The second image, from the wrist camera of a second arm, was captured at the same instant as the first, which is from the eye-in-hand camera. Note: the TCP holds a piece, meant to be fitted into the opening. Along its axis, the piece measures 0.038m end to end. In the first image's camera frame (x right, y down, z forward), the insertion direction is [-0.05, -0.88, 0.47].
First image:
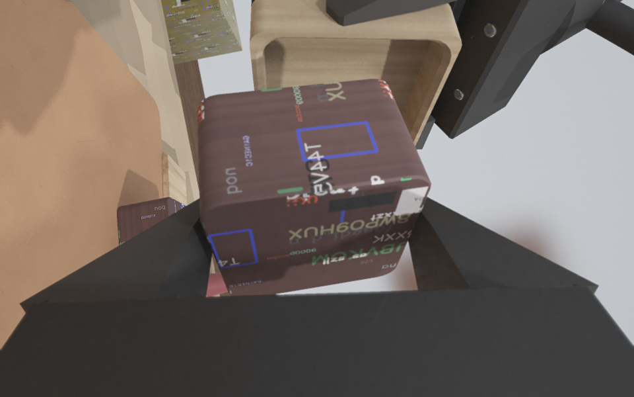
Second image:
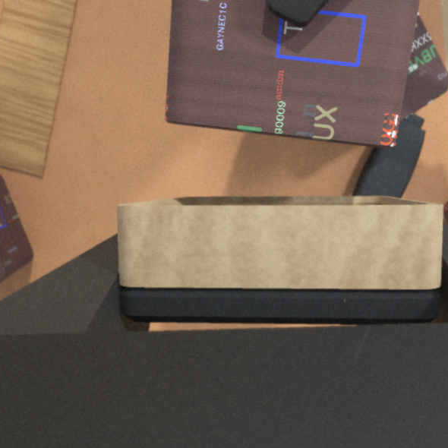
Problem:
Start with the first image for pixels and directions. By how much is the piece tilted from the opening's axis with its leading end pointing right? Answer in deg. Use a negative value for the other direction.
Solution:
-8
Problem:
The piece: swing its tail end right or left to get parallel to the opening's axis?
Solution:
left
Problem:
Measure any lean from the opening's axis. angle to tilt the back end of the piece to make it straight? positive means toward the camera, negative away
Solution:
-6°
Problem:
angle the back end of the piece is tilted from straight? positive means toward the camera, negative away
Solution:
+6°
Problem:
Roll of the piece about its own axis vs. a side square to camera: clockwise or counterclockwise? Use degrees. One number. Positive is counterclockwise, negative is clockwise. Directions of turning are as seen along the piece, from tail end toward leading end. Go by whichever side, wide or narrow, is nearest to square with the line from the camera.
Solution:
-7
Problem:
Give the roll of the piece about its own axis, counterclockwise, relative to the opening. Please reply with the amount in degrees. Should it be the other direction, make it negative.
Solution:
1
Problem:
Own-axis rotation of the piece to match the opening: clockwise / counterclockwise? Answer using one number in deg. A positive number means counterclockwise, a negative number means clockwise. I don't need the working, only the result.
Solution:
-1
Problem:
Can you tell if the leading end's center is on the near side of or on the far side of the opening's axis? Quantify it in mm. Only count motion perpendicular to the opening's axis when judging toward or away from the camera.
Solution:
near side, 1.5 mm
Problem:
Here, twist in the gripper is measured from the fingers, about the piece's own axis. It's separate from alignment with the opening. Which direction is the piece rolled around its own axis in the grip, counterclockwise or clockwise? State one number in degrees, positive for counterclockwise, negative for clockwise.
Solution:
-1
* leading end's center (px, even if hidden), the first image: [297, 152]
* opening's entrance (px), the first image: [345, 108]
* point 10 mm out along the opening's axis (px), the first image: [348, 130]
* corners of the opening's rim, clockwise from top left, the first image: [260, 42], [451, 44], [403, 153], [269, 154]
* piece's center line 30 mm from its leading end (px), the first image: [312, 226]
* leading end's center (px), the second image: [281, 133]
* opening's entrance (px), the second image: [281, 199]
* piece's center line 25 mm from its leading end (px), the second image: [291, 44]
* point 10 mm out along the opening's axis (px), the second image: [281, 161]
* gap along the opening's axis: 19.3 mm
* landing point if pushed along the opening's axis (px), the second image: [281, 197]
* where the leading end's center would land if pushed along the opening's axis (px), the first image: [295, 109]
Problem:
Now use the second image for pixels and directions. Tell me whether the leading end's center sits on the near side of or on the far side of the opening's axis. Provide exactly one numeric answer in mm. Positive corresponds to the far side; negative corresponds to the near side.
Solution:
18.6
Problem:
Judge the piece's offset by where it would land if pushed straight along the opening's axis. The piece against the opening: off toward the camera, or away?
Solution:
away
